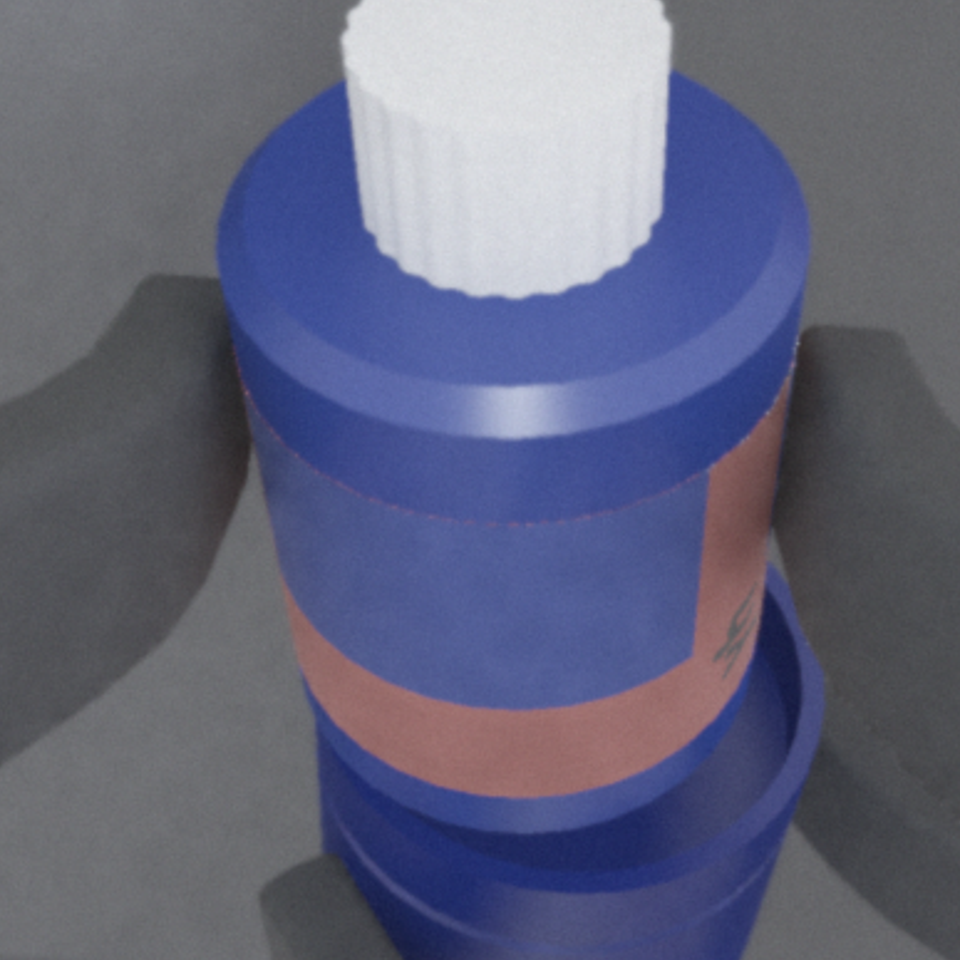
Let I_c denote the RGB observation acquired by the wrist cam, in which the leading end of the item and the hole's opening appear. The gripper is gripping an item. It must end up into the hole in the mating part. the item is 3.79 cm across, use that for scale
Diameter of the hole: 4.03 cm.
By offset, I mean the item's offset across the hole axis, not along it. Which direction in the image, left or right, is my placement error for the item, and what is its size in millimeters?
Left, 3.9 mm

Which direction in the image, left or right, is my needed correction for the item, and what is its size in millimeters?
Right, 3.9 mm

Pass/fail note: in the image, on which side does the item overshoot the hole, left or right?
Left

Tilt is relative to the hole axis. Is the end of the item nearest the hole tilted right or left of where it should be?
right

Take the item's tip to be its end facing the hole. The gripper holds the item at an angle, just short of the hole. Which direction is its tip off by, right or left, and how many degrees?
Right, 4.6 degrees

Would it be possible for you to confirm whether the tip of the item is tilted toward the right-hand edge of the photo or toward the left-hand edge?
It is tilted toward the right-hand edge.

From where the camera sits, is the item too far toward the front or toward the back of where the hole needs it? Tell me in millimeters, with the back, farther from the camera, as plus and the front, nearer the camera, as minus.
-1.0 mm
